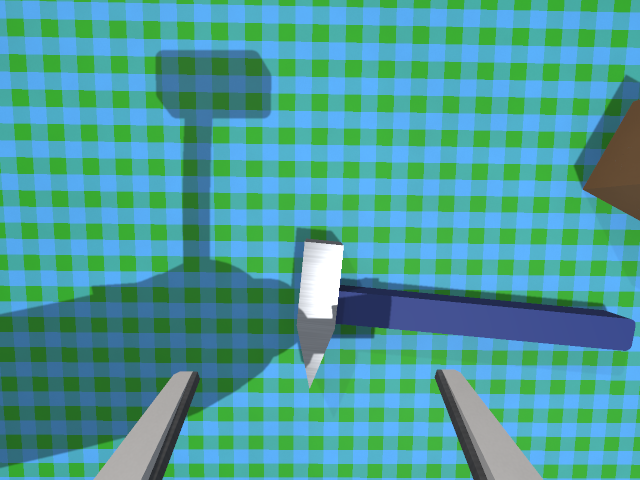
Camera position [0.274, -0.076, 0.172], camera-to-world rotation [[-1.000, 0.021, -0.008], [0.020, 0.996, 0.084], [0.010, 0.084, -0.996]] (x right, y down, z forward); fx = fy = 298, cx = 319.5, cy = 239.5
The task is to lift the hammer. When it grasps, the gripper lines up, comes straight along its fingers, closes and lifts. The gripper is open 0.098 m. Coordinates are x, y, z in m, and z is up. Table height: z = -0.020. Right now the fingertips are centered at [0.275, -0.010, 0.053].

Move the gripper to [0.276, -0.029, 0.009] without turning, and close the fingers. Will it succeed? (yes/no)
no
